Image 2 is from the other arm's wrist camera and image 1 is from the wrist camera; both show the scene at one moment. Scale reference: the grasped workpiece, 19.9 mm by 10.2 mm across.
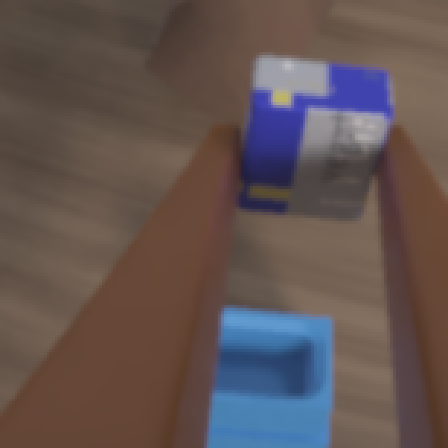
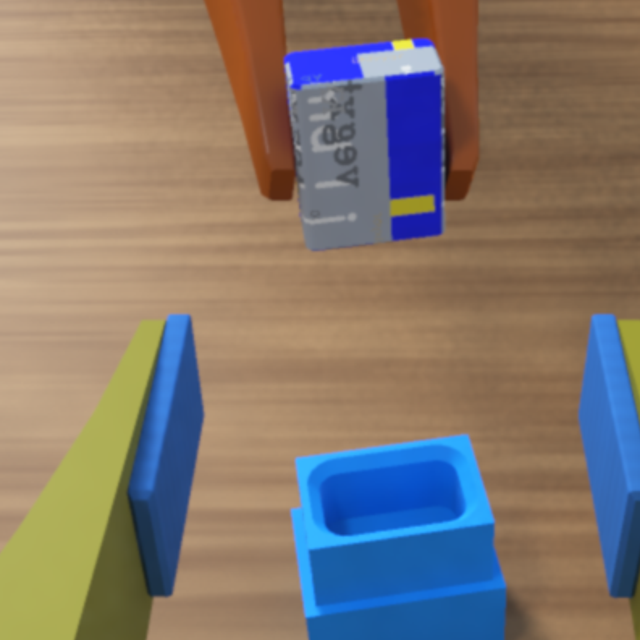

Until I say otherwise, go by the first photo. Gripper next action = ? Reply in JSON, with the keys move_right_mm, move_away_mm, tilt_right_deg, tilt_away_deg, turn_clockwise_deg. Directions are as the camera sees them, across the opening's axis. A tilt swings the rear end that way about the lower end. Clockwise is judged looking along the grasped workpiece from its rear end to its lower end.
{"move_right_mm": -0.9, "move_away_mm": -1.5, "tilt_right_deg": 0, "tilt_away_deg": 0, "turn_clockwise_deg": 0}
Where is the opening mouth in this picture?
(255, 355)
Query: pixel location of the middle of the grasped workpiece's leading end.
(299, 193)
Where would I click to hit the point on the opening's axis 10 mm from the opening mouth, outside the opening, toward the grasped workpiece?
(260, 333)
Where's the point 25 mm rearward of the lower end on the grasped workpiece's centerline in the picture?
(323, 87)
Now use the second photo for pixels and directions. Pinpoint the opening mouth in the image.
(391, 489)
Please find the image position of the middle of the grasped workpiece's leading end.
(371, 225)
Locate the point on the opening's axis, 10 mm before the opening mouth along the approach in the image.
(389, 448)
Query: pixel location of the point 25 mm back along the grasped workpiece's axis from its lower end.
(363, 63)
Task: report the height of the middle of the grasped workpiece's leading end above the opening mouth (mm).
56 mm
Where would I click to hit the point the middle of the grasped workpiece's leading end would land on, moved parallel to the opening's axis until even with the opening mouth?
(386, 495)
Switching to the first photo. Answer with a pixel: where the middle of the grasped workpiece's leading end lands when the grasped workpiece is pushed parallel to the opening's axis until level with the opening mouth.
(261, 350)
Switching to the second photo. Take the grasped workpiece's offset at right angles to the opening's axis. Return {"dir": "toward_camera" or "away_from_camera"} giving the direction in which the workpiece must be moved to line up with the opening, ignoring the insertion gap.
{"dir": "away_from_camera"}
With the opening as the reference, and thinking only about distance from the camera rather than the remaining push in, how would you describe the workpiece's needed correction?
Further from the camera
